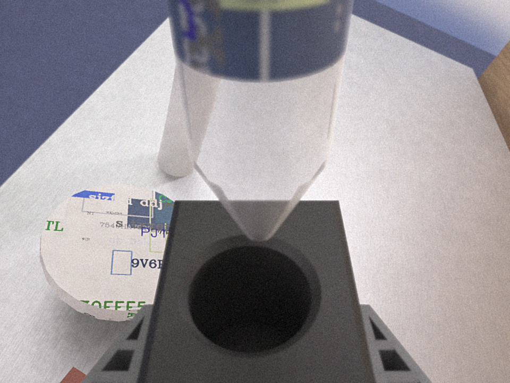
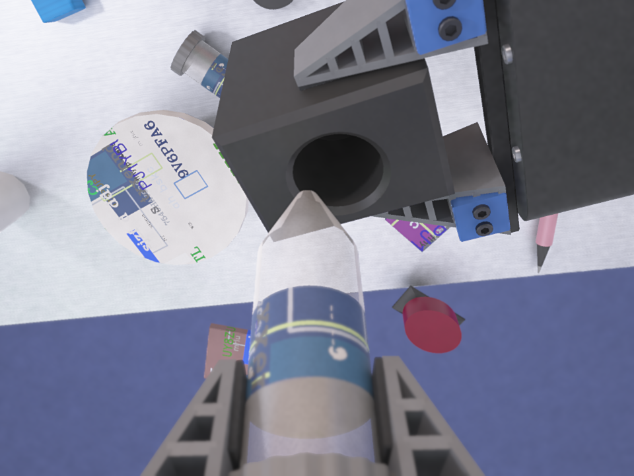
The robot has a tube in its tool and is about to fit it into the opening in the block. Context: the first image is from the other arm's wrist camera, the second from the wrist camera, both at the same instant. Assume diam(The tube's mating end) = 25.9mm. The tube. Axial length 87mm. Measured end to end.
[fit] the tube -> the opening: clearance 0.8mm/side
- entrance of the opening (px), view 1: (249, 288)
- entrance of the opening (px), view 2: (338, 176)
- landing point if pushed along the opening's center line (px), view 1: (259, 254)
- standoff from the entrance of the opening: 8.8 mm
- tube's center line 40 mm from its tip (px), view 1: (259, 59)
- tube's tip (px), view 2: (307, 198)

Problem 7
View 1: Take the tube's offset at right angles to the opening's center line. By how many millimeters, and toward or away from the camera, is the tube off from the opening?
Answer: 9.2 mm away from the camera.

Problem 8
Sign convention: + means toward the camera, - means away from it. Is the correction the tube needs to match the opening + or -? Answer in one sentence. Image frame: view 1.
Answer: The correction is +.
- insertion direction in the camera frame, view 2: [-0.03, -0.70, 0.71]
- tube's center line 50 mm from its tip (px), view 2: (309, 347)
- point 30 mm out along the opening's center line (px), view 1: (247, 187)
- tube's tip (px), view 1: (259, 230)
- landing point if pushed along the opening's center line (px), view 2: (307, 179)
